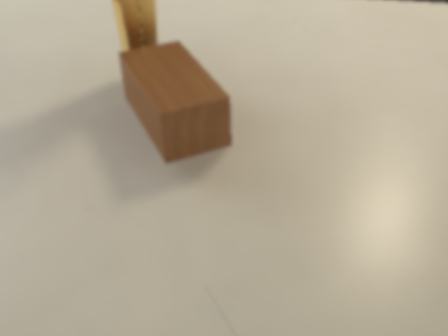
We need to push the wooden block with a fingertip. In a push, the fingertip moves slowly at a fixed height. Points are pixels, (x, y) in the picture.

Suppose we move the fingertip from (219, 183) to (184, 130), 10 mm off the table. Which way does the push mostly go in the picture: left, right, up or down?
up

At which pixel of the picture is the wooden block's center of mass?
(172, 97)

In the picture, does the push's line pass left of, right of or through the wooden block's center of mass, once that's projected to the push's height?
Through it

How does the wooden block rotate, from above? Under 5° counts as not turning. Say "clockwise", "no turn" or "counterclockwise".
no turn
